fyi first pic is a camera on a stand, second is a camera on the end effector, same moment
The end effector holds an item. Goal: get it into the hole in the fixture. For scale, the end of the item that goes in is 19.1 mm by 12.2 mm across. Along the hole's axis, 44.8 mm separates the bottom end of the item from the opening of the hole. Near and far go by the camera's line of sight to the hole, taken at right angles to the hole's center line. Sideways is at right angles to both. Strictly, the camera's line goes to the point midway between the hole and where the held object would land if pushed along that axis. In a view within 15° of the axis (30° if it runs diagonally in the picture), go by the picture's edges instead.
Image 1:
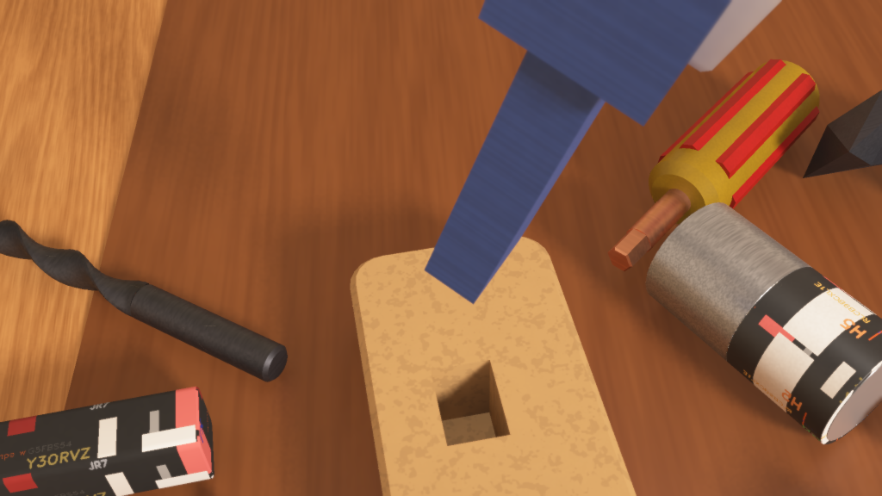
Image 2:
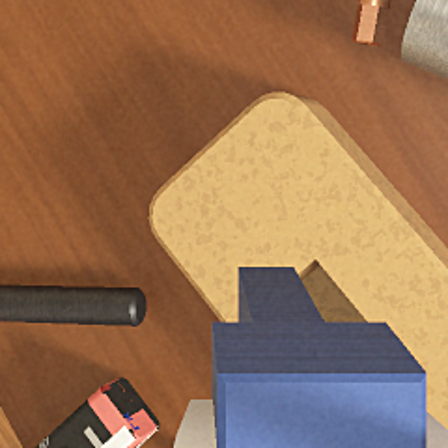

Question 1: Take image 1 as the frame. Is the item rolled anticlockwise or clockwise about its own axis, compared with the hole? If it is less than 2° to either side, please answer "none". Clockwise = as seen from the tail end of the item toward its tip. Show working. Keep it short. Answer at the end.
Across its tip, its midline runs from (448, 238) to (496, 271)
Matched to the hole, that would run from (444, 256) to (500, 254)
So it's rolled about 42° clockwise
So: Clockwise
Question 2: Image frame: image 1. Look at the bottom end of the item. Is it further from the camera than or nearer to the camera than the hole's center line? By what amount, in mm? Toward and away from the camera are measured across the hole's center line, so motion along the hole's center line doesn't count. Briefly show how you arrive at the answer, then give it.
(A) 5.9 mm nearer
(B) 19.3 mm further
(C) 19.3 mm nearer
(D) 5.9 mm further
Image 1: tip at (472, 255), hole at (469, 401)
Image 2: tip at (266, 310), hole at (322, 311)
Let g be the gap along the axis, d the offset away from image 1's camera, and s the offset to the right in image 1
s ≈ 1.2 mm
In image 1 it looks 29.9 mm out along the axis: 0.56 g + 0.83 d = 29.9
In image 2 it looks -5.9 mm across the axis (down is positive): -1.0 d + 0.01 s = -5.9
Solving: g = 44.6 mm, d = 5.9 mm
So: D
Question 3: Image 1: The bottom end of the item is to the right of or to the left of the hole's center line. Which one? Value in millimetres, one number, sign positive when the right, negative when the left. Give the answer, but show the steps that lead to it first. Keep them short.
Tip at (472, 255), hole at (469, 401)
Gap along the axis ≈ 44.8 mm
Pushed straight in, it lands at (474, 380)
Its miss has a component of 5.2 px to the right
Scale that way ≈ 4.18 px/mm
Offset = 5.2 / 4.18 = 1.2 mm
So: +1.2
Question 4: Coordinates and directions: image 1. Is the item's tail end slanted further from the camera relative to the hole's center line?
No
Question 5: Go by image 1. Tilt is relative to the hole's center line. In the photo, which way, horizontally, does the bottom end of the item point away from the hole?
Left
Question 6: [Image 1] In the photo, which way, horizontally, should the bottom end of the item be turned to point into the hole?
Right
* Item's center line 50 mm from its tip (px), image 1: (551, 110)
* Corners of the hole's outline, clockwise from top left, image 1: (430, 369), (489, 359), (510, 434), (447, 446)
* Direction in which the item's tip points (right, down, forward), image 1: [-0.23, 0.47, 0.85]
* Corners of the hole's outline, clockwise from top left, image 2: (273, 295), (315, 259), (372, 327), (328, 363)
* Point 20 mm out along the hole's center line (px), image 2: (302, 322)
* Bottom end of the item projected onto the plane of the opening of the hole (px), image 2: (314, 287)
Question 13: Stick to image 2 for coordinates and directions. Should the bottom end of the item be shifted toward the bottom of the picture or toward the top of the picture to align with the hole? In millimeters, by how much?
Down, 6.0 mm
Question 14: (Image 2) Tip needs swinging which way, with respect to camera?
Toward the camera.
